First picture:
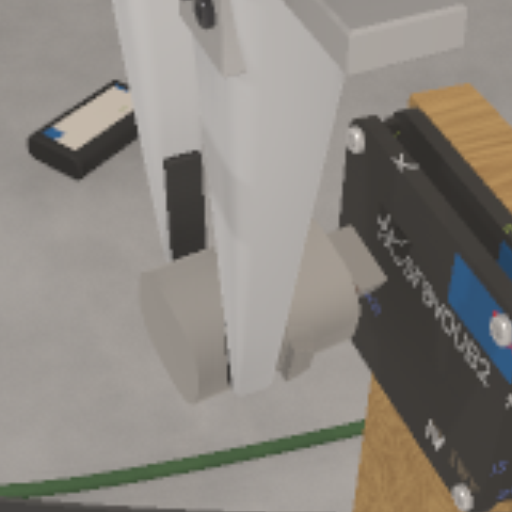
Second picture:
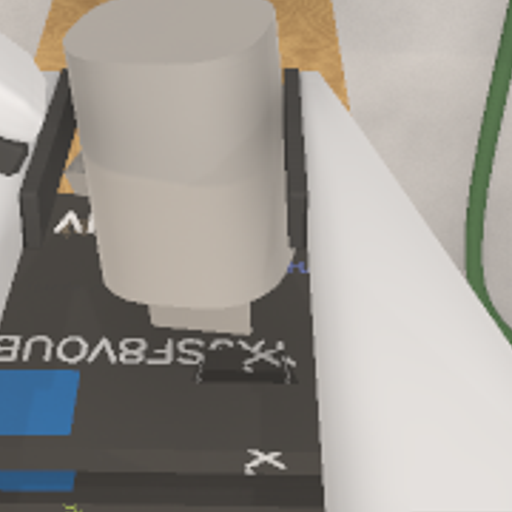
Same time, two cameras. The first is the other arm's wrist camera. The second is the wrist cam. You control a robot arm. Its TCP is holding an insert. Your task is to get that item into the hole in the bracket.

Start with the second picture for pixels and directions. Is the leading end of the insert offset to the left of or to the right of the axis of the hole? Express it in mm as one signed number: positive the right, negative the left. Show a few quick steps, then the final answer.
Tip at (208, 317), hole at (244, 365)
Gap along the axis ≈ 9.2 mm
Pushed straight in, it lands at (206, 364)
Its miss has a component of 37.4 px to the left
Scale that way ≈ 6.46 px/mm
Offset = 37.4 / 6.46 = 5.8 mm
Answer: -5.8

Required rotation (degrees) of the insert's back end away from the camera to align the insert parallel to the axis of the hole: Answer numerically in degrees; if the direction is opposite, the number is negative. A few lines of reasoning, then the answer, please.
If it were straight, the insert would be seen about 51° from end-on
It's seen about 54° from end-on
Its back end leans 54 - 51 = 3° further from the camera, so its tip points nearer to the camera
Answer: -3

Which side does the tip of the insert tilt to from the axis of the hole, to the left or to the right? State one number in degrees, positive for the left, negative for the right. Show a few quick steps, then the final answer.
Tip at (208, 317)
30 mm back along its center line: (185, 142)
If it were straight, that would be at (212, 148)
The difference has a component of 27.5 px to the left
At about 7.14 px/mm, that's 27.5 / 7.14 = 3.9 mm
Its back end leans asin(3.9 / 30) = 7° that way, so its tip points to the right
Answer: -7

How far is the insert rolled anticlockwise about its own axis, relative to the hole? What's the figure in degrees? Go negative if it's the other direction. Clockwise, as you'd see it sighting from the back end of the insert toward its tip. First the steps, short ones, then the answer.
Across its tip, its midline runs from (163, 313) to (253, 321)
Matched to the hole, that would run from (160, 321) to (255, 313)
So it's rolled about 16° clockwise
Answer: -16
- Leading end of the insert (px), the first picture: (367, 260)
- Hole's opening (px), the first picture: (393, 234)
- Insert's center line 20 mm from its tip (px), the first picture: (287, 292)
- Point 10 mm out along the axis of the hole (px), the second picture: (246, 314)
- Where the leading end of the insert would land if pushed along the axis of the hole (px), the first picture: (404, 251)
